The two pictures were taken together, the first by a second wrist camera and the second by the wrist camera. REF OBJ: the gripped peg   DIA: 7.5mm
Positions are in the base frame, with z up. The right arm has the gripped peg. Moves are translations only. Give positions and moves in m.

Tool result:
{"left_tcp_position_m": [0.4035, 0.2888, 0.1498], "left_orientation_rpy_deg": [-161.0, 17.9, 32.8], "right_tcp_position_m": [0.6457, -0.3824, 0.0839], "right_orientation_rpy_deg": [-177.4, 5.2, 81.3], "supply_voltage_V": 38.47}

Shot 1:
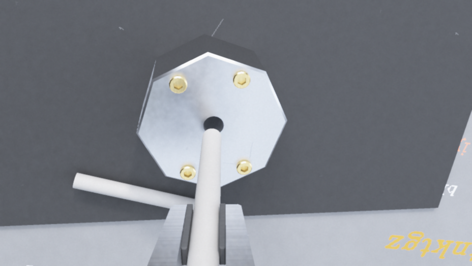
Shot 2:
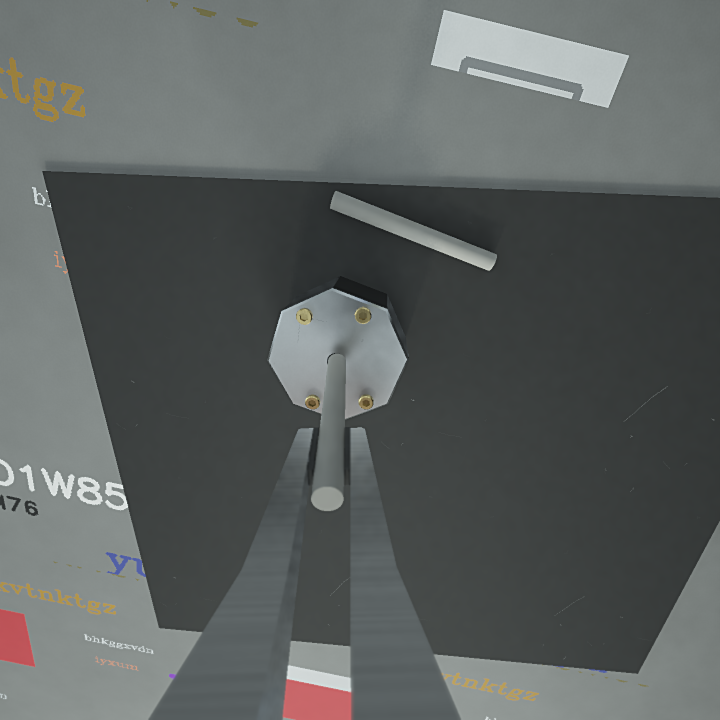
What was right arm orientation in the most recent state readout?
[-177.4, 5.2, 81.3]
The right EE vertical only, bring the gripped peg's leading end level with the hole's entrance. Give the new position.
[0.6457, -0.3824, 0.0784]
